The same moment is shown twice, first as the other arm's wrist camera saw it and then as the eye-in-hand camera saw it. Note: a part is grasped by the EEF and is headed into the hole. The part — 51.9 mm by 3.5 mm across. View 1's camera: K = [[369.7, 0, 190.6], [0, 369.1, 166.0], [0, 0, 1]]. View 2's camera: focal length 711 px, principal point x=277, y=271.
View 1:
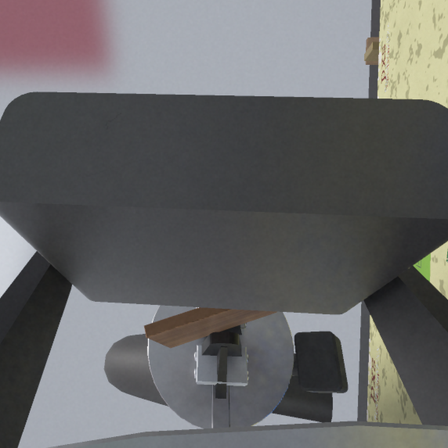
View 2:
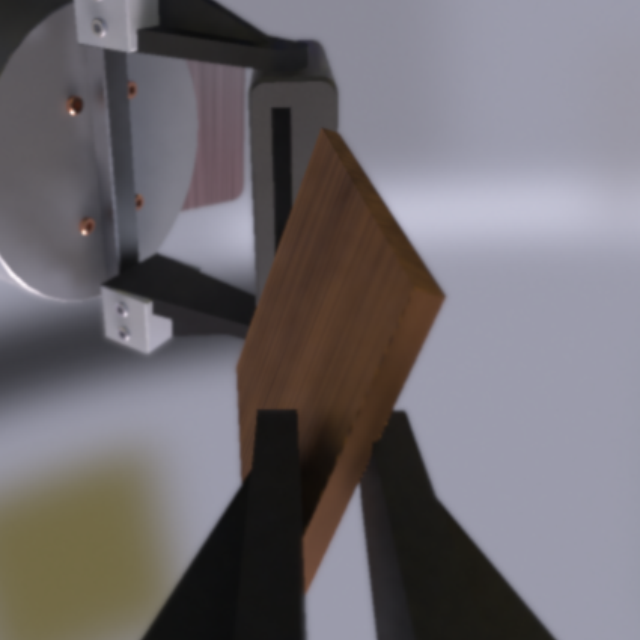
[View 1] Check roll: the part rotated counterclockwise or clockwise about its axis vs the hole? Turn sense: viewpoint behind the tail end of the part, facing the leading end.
Clockwise
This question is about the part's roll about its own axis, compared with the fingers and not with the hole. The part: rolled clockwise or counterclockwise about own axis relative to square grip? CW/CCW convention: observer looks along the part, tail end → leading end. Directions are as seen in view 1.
Clockwise
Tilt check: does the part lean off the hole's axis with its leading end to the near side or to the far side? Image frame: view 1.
Near side
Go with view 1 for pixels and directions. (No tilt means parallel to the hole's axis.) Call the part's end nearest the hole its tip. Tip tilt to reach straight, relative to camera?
4.9° away from the camera.
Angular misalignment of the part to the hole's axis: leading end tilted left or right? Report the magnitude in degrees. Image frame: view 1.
Left, 0.9°
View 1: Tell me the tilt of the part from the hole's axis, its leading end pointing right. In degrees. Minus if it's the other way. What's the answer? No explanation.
-0.9
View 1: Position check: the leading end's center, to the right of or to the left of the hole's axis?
Right
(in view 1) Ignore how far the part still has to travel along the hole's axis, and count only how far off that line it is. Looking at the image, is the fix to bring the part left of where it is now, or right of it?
The fix is to bring it left.
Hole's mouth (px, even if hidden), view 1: x=216, y=280
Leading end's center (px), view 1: x=225, y=304
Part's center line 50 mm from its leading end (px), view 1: x=223, y=322
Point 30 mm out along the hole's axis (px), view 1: x=214, y=307
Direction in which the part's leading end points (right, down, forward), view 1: [-0.06, -0.48, -0.87]
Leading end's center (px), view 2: x=284, y=257
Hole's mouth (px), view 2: x=283, y=221
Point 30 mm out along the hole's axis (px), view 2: x=283, y=281
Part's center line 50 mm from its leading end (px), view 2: x=317, y=410
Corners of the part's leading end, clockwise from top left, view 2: x=321, y=126, x=339, y=132, x=252, y=370, x=235, y=366
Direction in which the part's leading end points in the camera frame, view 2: [-0.08, -0.41, 0.91]
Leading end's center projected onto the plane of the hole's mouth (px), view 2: x=283, y=208
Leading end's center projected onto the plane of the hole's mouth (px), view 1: x=229, y=280
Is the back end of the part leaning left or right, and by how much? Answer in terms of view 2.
Right, 4.7°
